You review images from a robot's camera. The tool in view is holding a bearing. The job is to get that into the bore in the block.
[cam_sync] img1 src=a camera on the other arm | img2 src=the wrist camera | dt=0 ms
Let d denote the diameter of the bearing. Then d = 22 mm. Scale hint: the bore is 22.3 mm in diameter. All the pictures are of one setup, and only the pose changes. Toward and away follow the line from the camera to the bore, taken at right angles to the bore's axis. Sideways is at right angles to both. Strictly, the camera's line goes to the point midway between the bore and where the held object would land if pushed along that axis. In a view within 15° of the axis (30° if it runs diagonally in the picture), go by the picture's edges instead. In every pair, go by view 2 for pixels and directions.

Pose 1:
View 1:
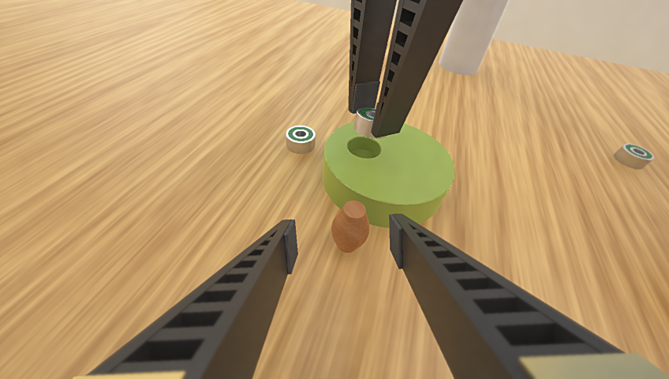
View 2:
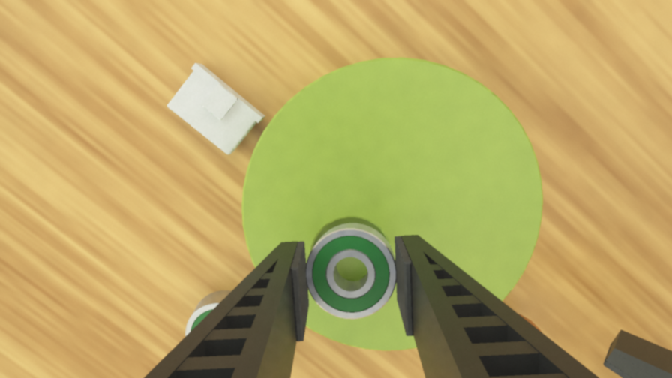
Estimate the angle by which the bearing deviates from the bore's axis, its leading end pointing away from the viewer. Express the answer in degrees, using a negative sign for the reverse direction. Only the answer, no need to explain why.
+9
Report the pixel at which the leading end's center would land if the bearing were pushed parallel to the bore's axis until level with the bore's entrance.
(350, 249)
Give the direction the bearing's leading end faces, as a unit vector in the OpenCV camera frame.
[0.09, -0.05, 0.99]

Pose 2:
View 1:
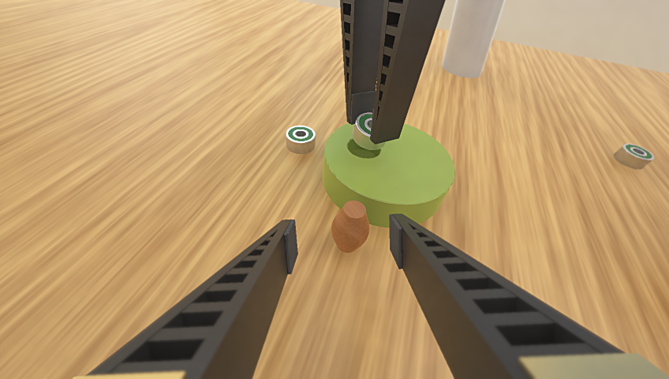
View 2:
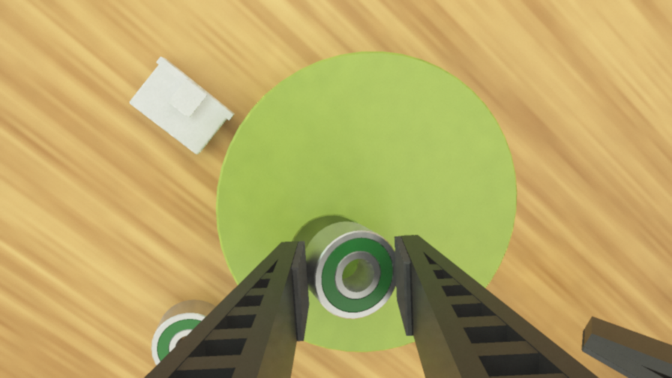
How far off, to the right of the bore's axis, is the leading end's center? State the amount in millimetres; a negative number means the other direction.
+1.9
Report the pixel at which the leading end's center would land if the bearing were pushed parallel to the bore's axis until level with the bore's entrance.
(337, 252)
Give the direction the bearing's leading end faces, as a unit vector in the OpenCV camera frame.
[-0.33, -0.15, 0.93]

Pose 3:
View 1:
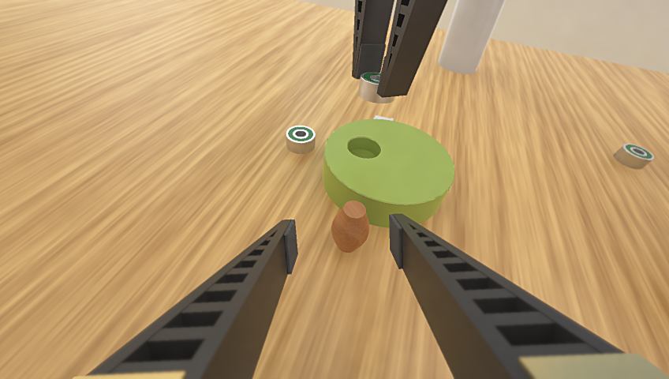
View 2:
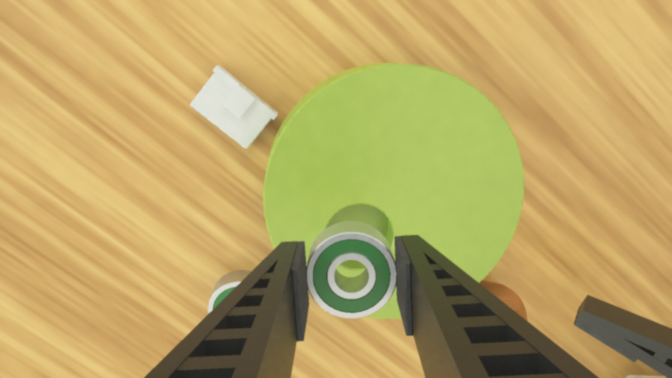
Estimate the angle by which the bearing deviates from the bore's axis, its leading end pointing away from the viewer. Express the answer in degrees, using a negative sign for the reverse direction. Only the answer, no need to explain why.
+5
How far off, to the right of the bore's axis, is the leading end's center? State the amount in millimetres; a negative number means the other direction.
-4.7
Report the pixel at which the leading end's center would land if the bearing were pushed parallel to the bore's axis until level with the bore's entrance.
(339, 222)
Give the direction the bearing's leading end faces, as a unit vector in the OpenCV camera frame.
[0.01, -0.19, 0.98]

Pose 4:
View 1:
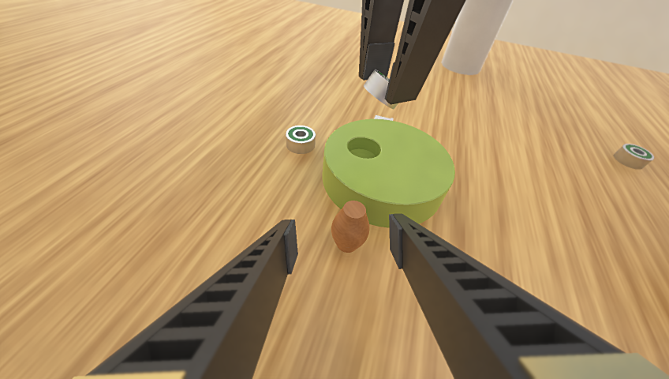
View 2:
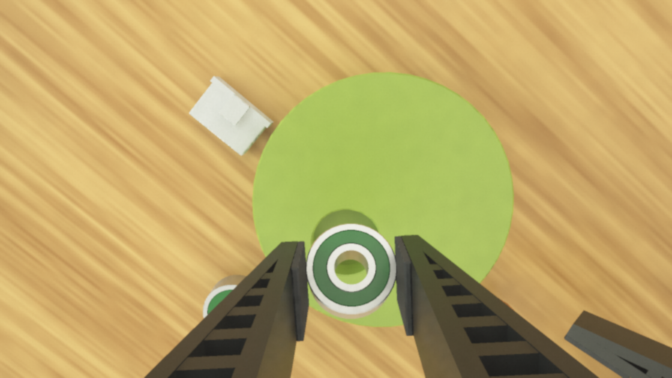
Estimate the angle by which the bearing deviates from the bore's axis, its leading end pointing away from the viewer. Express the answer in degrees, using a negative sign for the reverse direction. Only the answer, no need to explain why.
+31
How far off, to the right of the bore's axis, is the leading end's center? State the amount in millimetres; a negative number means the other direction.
+0.8
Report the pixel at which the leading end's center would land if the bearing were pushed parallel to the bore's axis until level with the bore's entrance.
(348, 236)
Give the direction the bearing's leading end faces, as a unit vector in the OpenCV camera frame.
[0.01, 0.35, 0.94]

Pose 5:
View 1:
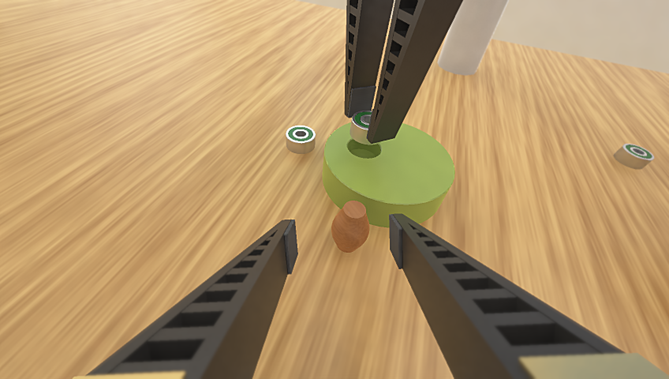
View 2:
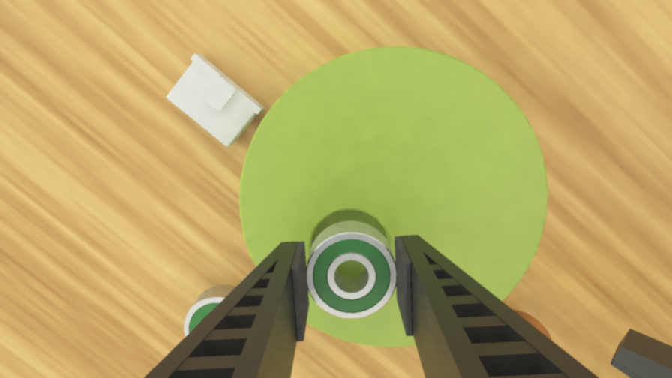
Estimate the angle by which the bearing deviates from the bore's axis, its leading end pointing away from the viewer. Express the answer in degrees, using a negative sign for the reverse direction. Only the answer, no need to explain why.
0
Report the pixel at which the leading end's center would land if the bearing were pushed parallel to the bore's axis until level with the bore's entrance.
(350, 249)
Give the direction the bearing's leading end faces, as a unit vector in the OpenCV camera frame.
[0.01, -0.20, 0.98]

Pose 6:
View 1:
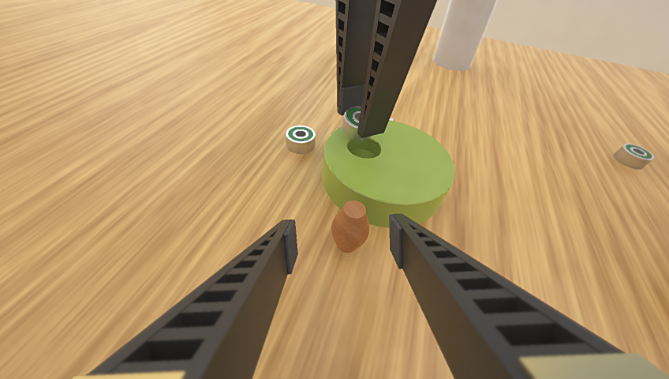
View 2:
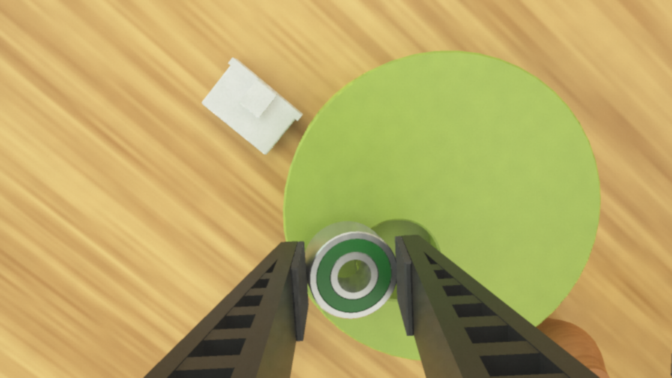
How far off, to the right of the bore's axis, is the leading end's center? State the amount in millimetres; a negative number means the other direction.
-13.5
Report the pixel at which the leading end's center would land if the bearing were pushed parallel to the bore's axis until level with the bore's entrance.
(344, 256)
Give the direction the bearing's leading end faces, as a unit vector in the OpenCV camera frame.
[-0.20, -0.18, 0.96]
